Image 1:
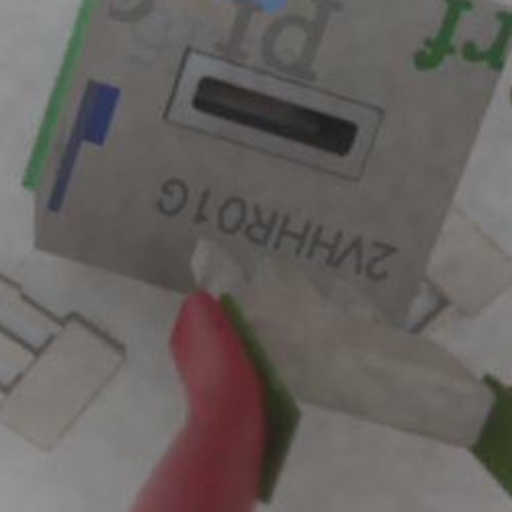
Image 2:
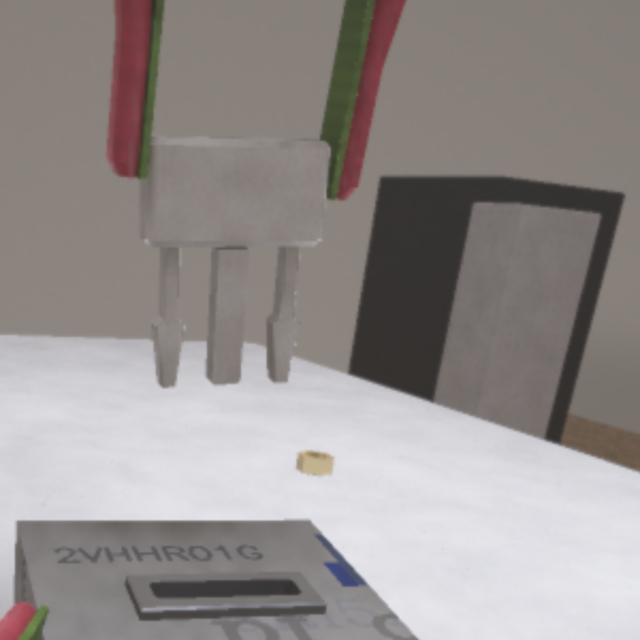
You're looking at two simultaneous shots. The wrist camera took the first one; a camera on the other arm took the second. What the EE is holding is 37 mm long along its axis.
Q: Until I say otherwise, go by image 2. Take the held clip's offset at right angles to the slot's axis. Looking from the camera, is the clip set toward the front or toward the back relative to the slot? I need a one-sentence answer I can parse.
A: It is set toward the back.

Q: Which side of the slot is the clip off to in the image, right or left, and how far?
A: Left, 5.8 mm

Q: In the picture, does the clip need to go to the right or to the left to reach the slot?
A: It needs to go to the right.

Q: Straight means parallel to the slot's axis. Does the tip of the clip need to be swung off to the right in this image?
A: No.

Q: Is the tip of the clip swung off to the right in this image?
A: Yes.

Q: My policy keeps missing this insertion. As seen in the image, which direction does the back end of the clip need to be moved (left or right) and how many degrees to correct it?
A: Right, 5 degrees
